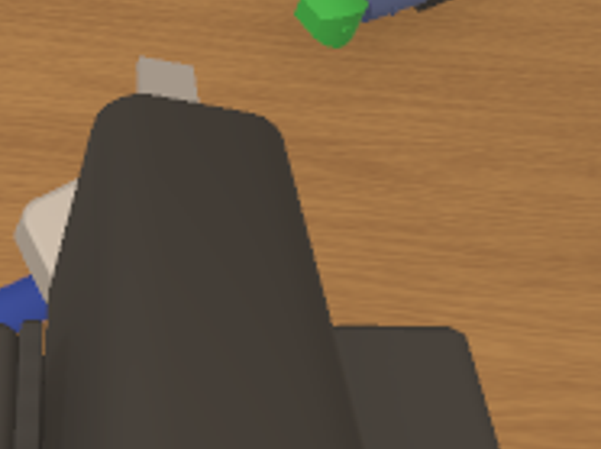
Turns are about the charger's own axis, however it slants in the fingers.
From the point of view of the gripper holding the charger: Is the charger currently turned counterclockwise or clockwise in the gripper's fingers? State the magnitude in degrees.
11° clockwise

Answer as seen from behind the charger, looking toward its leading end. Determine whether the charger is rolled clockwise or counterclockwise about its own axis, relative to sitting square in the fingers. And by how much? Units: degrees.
11° clockwise

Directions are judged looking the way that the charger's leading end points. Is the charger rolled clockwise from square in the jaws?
yes

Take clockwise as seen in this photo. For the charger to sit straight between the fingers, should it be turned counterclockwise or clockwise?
counterclockwise
